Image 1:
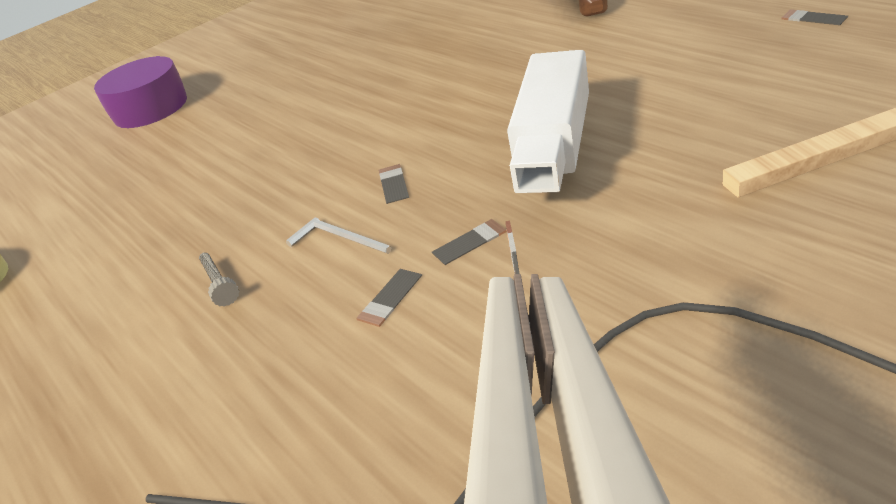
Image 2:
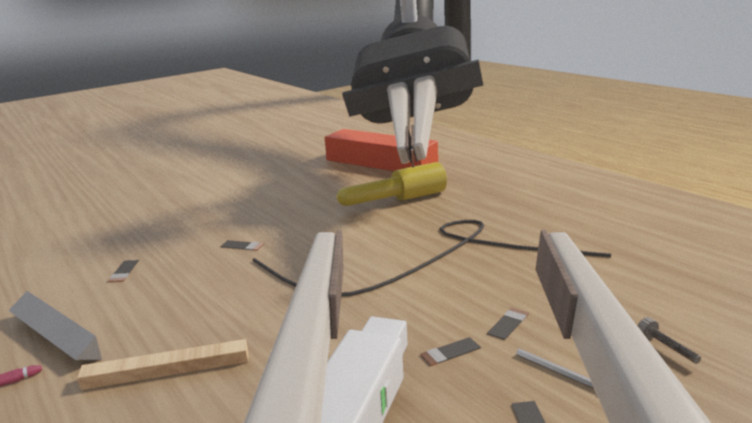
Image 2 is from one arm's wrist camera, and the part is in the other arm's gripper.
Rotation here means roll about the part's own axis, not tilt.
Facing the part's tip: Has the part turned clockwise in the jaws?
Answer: Yes
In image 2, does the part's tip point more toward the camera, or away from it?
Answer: Toward
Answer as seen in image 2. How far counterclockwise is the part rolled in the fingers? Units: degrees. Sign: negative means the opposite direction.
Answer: -9
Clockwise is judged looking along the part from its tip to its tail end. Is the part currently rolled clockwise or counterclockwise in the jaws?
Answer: Clockwise
